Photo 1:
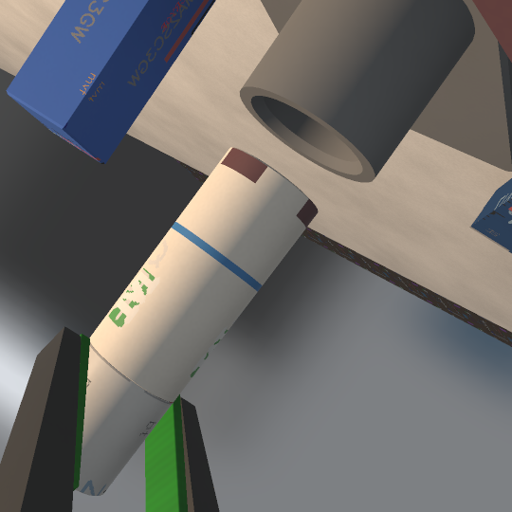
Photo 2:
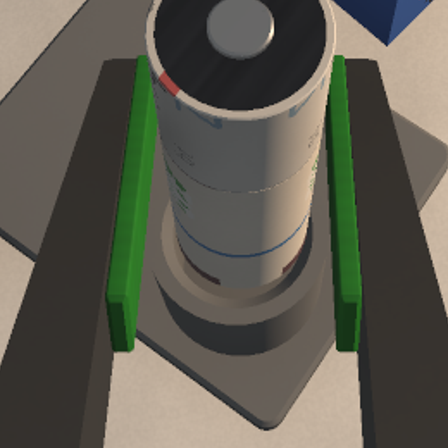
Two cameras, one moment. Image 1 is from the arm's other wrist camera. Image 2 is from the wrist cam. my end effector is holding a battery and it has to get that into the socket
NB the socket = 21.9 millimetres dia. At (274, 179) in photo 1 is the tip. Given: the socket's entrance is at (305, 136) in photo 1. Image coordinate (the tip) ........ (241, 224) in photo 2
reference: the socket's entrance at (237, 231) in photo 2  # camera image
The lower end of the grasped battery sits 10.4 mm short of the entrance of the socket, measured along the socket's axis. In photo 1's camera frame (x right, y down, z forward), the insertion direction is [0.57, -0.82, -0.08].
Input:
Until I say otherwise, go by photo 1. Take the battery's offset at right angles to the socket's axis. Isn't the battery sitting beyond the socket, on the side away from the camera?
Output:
No

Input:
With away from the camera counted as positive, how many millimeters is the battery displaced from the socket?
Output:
-1.8 mm

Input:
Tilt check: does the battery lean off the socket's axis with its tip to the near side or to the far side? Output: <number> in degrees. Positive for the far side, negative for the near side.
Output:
-2
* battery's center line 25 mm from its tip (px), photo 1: (196, 283)
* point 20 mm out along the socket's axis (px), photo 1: (245, 222)
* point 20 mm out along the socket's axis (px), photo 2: (234, 197)
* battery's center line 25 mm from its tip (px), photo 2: (241, 170)
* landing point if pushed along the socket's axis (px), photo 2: (242, 240)
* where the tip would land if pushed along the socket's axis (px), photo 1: (306, 133)
